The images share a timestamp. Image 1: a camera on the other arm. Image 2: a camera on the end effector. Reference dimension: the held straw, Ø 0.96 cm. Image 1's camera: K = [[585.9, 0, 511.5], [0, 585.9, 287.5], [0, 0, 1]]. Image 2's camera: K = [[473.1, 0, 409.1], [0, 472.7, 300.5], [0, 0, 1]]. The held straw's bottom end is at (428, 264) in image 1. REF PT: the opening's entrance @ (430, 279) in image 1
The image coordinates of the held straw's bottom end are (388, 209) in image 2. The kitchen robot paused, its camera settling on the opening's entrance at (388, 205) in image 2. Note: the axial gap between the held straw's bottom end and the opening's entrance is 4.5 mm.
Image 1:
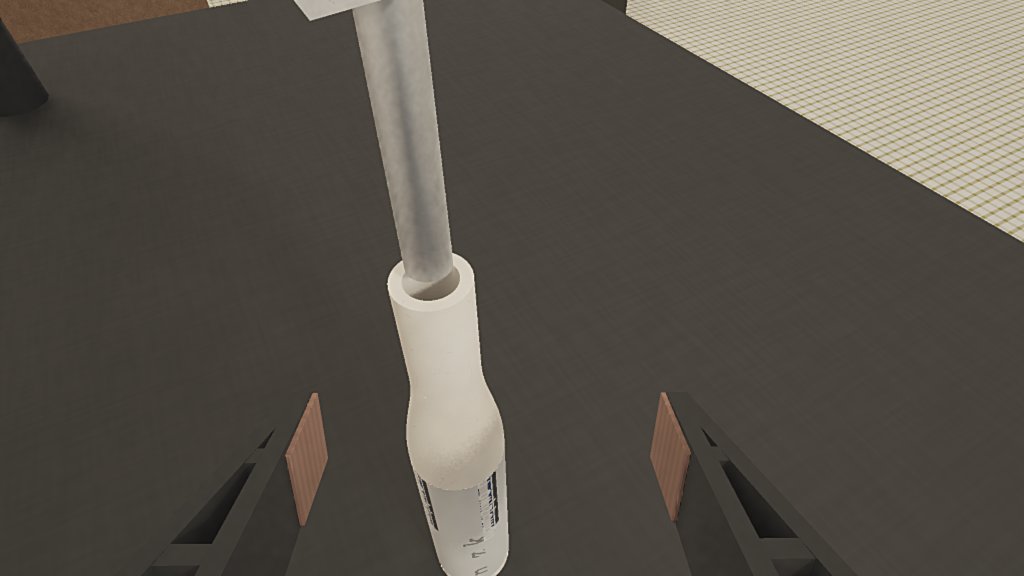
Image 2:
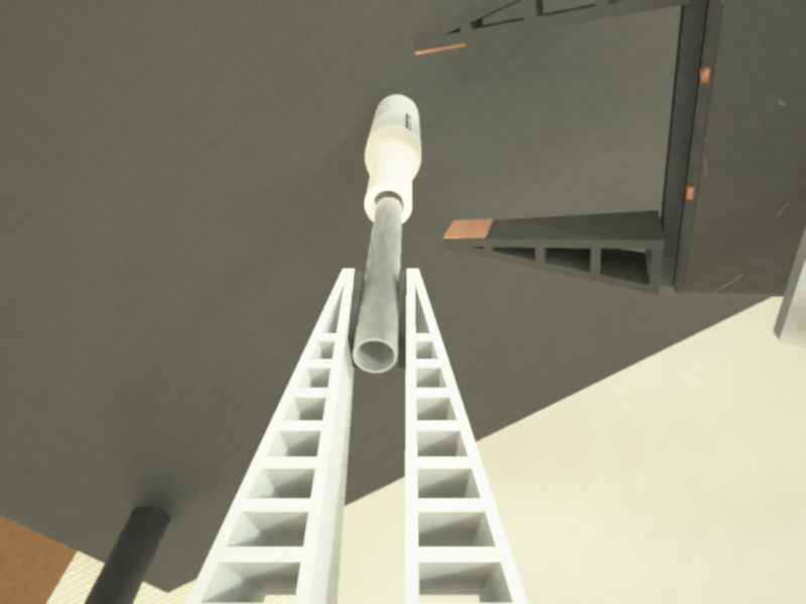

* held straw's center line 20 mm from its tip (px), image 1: (415, 181)
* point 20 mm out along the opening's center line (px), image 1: (418, 200)
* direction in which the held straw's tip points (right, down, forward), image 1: [0.01, 0.69, 0.72]
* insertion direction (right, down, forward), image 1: [0.01, 0.69, 0.72]
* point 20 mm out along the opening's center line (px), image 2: (386, 228)
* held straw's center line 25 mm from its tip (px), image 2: (385, 240)
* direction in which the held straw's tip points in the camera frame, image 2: [0.00, -0.55, 0.84]
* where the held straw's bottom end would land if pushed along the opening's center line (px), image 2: (389, 205)
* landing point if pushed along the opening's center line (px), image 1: (431, 280)
